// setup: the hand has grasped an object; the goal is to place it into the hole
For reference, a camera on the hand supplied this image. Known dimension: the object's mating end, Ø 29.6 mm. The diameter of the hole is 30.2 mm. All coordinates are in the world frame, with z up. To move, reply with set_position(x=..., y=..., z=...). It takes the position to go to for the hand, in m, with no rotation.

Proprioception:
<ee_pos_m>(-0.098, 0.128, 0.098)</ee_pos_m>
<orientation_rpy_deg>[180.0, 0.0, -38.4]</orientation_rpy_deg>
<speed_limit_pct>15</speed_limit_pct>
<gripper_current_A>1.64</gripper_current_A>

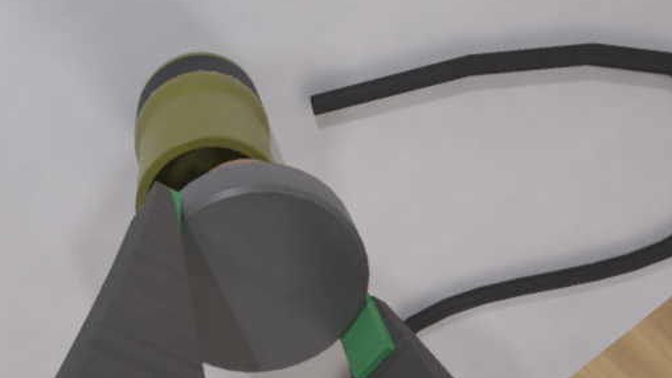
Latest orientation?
[180.0, 0.0, -38.4]

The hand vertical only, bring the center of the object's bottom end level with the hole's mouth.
set_position(x=-0.098, y=0.128, z=0.096)

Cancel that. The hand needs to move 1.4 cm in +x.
set_position(x=-0.084, y=0.128, z=0.098)
